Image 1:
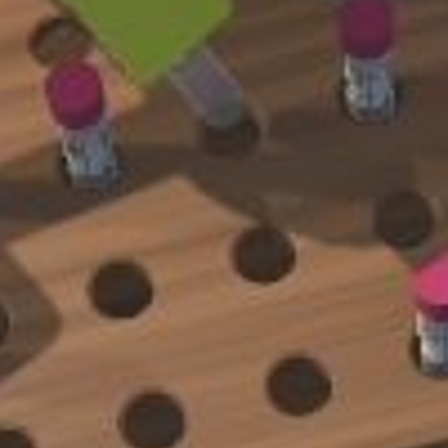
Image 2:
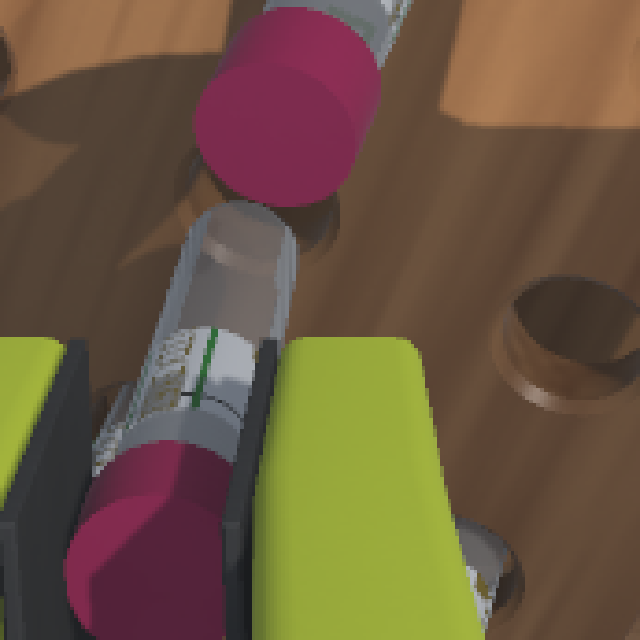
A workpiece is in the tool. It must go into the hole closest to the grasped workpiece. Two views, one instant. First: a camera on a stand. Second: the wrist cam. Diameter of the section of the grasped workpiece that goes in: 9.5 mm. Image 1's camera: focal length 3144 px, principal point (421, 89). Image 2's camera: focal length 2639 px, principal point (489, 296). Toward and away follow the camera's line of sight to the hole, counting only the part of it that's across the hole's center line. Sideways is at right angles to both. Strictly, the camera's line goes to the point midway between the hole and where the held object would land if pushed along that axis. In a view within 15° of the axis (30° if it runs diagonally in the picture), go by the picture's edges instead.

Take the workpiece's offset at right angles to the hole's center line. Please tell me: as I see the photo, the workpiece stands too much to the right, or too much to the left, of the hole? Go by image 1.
Too much to the left
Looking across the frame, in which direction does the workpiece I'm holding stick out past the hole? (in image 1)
To the left.
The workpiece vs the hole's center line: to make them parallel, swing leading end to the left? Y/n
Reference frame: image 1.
Yes
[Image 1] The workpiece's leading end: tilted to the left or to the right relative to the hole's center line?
Right
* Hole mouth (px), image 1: (231, 127)
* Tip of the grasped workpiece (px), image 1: (225, 108)
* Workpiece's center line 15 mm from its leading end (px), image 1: (198, 75)
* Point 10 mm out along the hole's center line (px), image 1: (228, 105)
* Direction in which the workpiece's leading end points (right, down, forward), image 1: [0.31, 0.45, 0.84]
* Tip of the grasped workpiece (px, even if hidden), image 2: (241, 252)
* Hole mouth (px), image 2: (256, 204)
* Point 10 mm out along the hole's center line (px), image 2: (225, 268)
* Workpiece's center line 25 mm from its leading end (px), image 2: (212, 367)
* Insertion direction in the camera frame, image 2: [0.18, -0.55, 0.81]
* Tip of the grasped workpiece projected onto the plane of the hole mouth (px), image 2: (265, 202)
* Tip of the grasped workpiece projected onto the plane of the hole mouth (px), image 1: (228, 125)
